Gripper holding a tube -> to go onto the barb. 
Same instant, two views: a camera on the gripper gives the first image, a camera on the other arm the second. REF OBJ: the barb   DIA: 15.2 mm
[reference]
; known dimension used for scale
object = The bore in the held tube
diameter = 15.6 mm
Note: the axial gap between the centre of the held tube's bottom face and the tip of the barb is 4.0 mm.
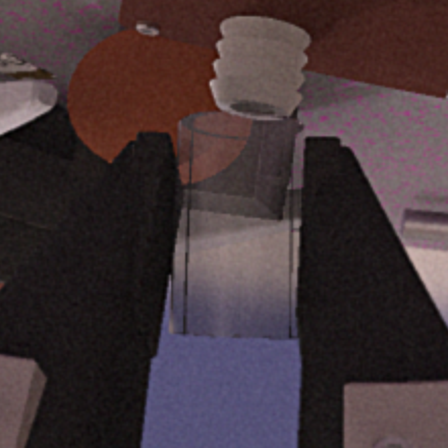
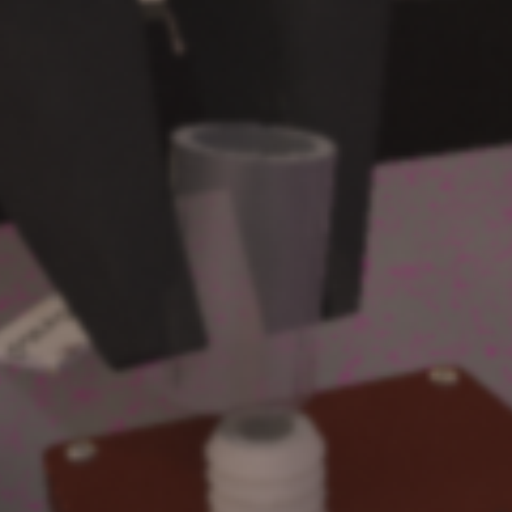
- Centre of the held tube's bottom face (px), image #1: (242, 125)
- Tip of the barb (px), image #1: (252, 110)
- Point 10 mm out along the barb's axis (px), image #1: (243, 170)
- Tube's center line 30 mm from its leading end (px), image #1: (237, 320)
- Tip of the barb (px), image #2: (264, 428)
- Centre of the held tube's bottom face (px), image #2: (235, 387)
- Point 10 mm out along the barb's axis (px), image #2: (262, 357)
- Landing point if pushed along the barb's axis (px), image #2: (237, 414)
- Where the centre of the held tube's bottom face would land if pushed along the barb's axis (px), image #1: (246, 101)
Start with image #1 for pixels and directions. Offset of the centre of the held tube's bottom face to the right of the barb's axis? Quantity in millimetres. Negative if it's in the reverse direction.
-1.2
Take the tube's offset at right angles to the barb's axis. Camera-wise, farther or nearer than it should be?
Nearer
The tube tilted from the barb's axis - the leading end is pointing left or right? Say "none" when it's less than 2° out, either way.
Left
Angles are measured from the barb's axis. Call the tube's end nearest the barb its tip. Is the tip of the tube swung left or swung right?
It's swung left.
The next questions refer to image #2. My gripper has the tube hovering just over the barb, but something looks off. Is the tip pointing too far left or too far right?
Too far left.
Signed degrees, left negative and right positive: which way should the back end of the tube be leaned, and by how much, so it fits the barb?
-6°
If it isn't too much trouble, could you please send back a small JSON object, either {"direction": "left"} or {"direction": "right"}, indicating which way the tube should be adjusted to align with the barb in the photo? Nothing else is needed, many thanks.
{"direction": "right"}
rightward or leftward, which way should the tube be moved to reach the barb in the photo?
rightward
